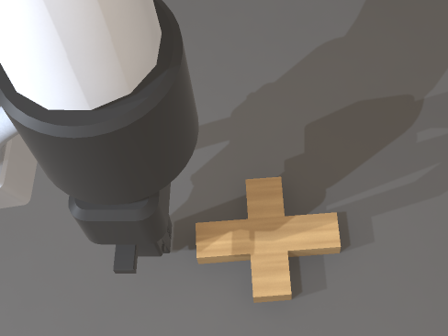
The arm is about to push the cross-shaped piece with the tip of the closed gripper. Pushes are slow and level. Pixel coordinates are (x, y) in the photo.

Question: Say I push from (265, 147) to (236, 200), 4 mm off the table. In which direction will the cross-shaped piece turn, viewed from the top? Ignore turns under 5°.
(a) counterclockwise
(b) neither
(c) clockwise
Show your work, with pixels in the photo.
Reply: In the photo, it goes mostly down.
The center of mass is at (267, 238).
The push's line passes left of the center of mass.
Pushing down, left of the center of mass, turns it counterclockwise.
Answer: a
